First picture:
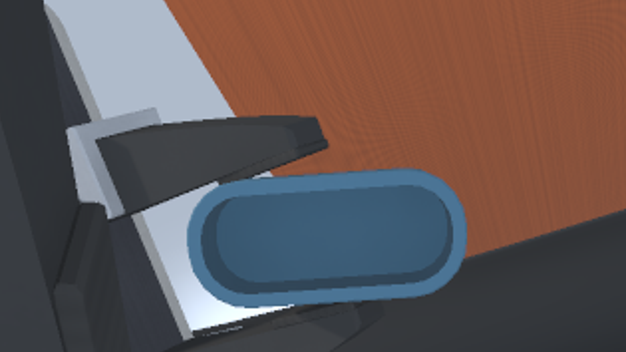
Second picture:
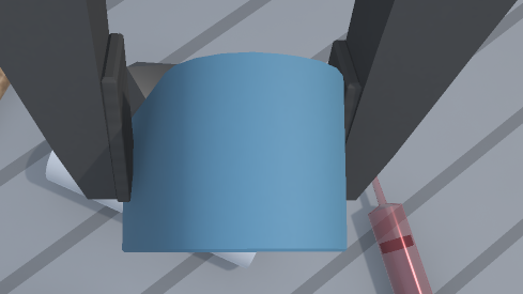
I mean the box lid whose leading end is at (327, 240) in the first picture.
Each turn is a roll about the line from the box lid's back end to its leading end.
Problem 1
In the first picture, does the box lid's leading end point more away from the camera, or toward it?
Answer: toward

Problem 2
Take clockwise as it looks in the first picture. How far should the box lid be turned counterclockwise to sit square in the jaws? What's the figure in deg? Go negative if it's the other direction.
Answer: 15

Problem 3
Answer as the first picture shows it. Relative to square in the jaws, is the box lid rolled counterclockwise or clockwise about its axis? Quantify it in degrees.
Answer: clockwise, 15°
